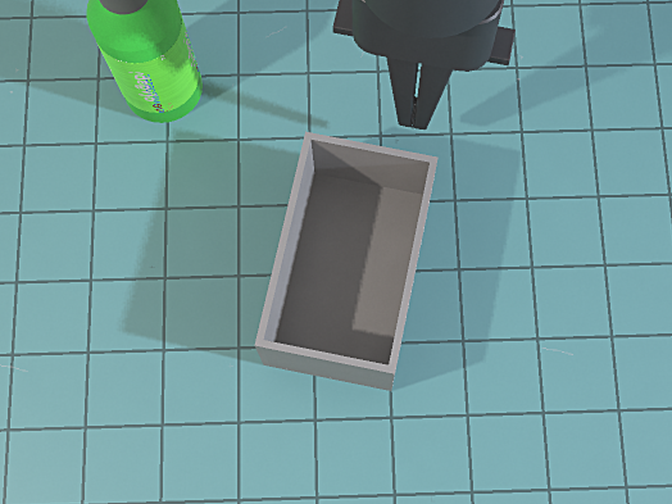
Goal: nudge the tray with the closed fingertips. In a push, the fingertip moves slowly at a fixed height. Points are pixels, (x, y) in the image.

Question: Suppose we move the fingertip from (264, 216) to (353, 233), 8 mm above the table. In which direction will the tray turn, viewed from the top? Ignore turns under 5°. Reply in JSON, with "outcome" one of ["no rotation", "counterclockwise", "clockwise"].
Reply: {"outcome": "clockwise"}
